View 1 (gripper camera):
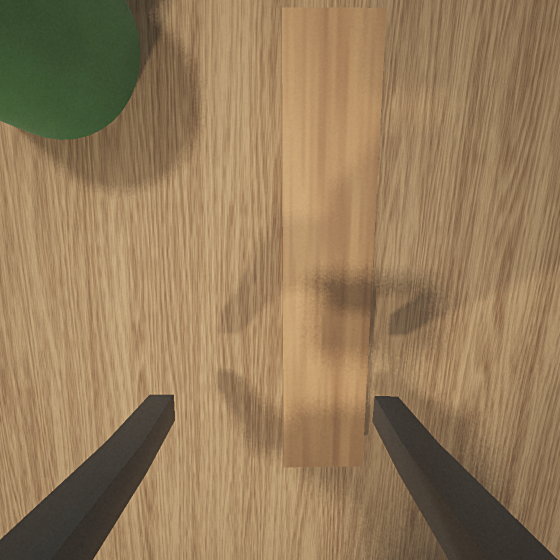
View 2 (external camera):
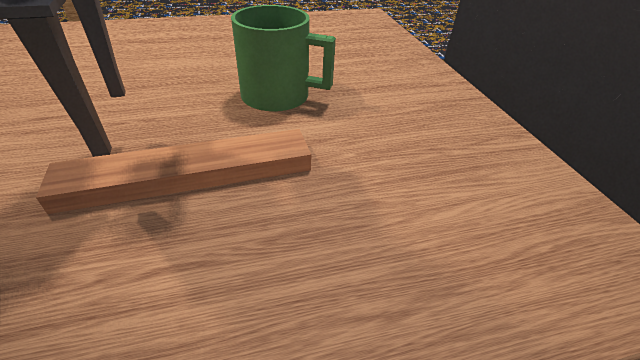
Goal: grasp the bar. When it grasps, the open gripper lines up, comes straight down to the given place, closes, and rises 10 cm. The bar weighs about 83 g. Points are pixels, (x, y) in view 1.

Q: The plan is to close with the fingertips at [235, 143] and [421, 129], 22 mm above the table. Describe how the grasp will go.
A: The fingers miss it, and close on air.
